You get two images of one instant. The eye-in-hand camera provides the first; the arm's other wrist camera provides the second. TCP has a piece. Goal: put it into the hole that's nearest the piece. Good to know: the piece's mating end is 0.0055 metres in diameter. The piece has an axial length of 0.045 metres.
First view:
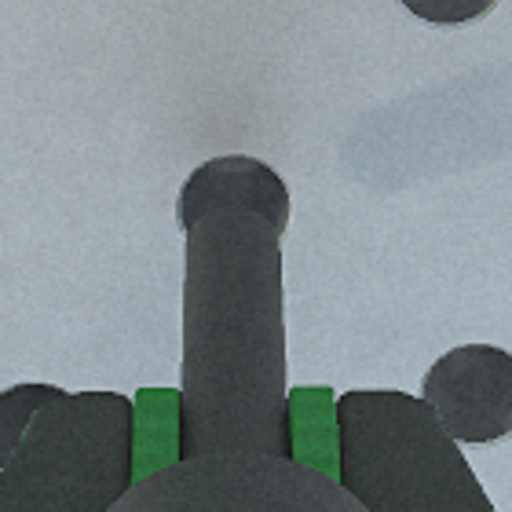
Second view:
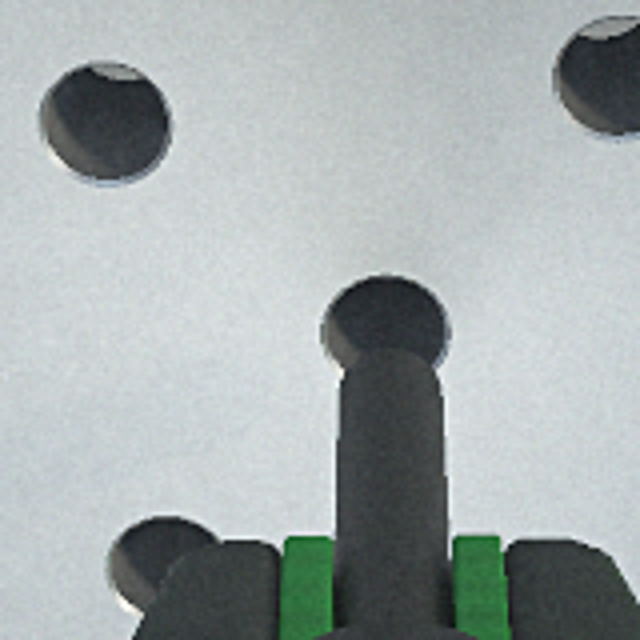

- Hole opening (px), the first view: (235, 210)
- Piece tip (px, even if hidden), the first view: (232, 245)
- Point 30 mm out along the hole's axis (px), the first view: (239, 427)
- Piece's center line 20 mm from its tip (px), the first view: (234, 405)
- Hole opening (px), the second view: (385, 334)
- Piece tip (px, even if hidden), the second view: (390, 392)
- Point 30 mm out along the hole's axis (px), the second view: (388, 614)
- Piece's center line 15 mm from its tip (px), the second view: (392, 519)
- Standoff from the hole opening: 0.6 cm
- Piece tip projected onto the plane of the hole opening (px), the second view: (389, 339)
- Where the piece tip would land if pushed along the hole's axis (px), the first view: (231, 205)

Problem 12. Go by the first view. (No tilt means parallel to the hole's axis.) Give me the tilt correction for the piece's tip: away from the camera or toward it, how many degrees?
Away from the camera, 2°

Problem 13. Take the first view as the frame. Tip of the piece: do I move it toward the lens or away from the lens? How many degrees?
Away from the lens, 2°

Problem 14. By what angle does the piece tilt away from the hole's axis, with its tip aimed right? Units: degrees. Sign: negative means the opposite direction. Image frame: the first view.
0
